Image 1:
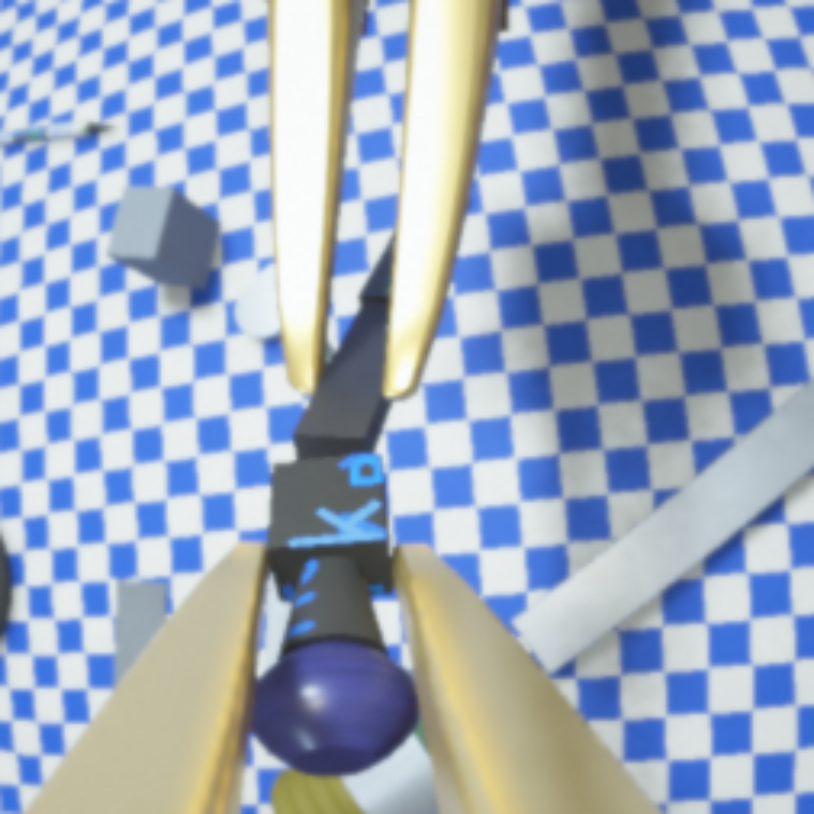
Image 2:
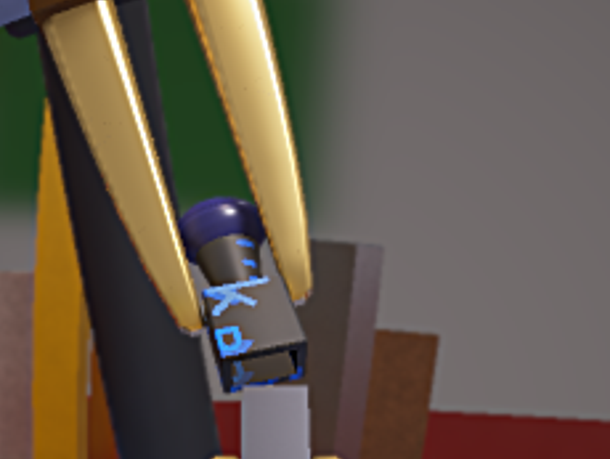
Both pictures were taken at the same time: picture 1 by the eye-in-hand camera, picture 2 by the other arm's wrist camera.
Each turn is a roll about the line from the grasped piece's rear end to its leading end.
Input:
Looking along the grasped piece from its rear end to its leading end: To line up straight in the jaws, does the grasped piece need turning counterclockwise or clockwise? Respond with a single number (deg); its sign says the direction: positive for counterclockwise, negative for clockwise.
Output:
-7.9
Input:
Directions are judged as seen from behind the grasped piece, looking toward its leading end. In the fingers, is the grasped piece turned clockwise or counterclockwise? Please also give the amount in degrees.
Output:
Counterclockwise, 7.9°
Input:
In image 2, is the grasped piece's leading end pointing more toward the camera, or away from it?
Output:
Toward
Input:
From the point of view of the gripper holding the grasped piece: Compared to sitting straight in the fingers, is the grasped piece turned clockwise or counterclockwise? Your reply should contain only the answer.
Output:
Counterclockwise
